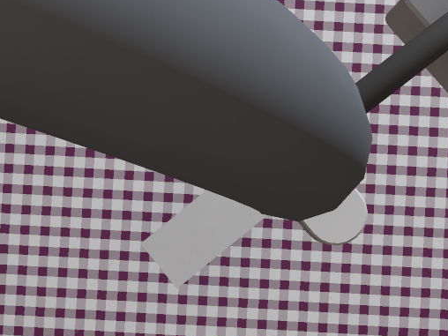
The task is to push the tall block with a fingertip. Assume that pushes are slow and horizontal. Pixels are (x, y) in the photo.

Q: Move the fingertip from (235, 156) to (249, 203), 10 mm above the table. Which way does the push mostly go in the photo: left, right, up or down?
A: down

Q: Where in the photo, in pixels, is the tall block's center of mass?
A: (205, 229)

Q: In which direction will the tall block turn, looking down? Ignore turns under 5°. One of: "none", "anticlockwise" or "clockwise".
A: clockwise
